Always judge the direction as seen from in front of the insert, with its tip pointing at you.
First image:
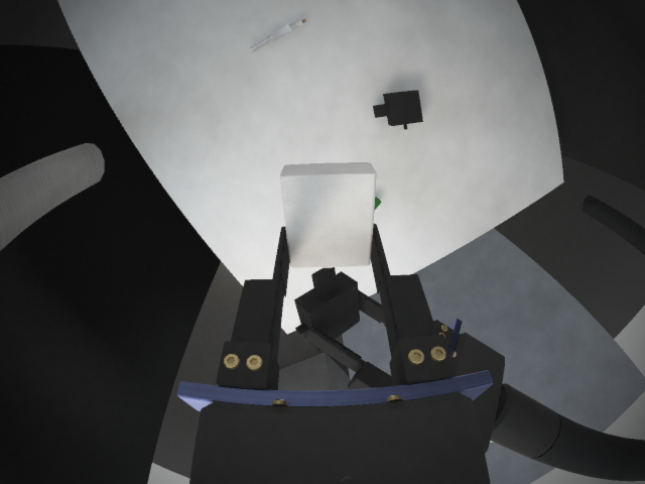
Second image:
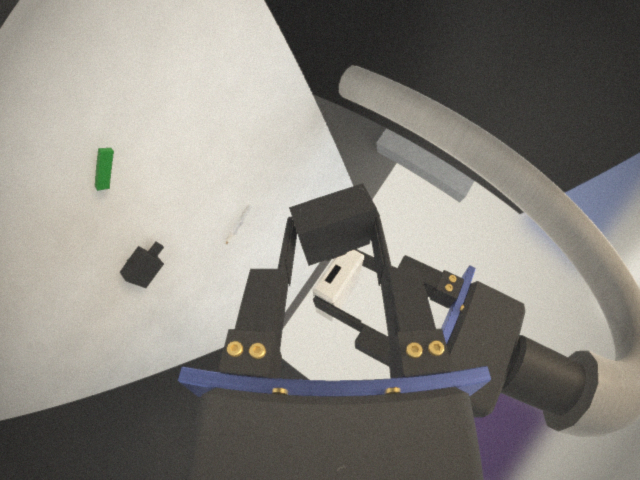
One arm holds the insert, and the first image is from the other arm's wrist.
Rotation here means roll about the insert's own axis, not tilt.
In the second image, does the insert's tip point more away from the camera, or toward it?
Away

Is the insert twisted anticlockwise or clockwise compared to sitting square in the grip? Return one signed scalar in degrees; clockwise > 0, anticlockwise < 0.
20
